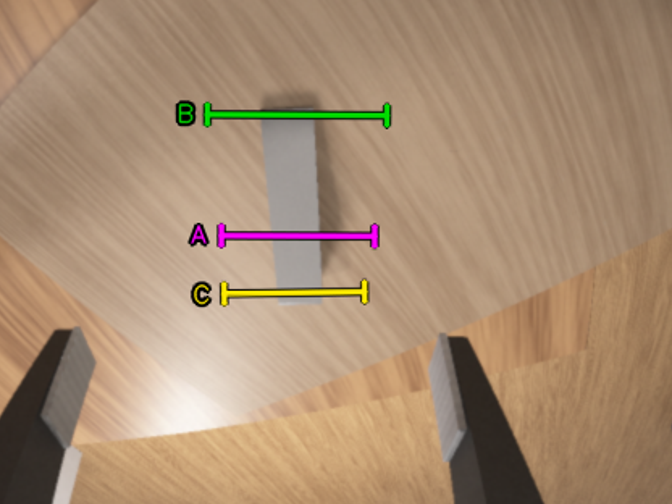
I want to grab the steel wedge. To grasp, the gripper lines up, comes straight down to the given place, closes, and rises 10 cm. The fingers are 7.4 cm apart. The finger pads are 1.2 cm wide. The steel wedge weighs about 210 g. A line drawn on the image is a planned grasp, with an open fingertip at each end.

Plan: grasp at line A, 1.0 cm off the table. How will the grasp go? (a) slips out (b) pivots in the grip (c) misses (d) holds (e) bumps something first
d
